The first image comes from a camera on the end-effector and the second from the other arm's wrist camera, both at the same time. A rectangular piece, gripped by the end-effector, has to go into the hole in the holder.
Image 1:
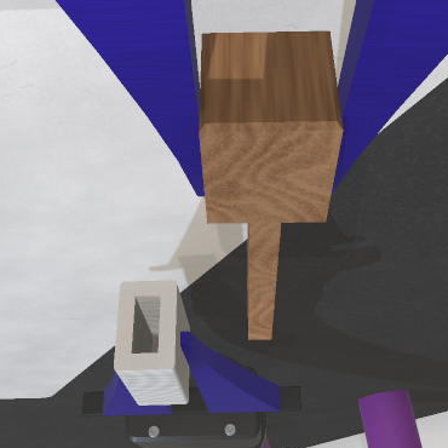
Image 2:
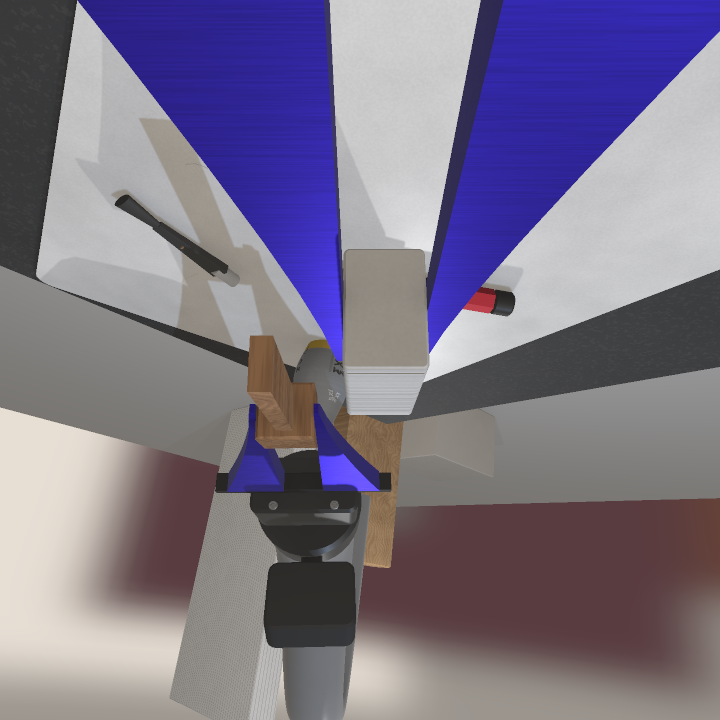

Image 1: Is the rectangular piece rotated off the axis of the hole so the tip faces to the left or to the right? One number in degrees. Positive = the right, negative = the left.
-2

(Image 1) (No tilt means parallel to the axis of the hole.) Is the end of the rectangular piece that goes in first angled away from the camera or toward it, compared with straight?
toward

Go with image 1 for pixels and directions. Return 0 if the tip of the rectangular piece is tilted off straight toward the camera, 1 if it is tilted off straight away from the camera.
0

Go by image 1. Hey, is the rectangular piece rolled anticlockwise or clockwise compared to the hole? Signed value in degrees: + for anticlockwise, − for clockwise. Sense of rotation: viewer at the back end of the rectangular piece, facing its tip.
0
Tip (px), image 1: (259, 312)
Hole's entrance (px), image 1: (146, 323)
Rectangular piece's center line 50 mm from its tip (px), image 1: (262, 214)
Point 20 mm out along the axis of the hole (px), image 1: (133, 295)
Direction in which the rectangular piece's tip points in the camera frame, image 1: [0.02, 0.56, 0.83]
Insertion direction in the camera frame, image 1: [0.05, 0.53, 0.85]
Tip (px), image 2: (260, 363)
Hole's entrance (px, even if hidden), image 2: (378, 366)
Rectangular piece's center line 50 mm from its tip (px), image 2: (281, 402)
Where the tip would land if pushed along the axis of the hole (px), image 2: (259, 361)
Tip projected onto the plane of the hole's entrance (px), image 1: (259, 315)
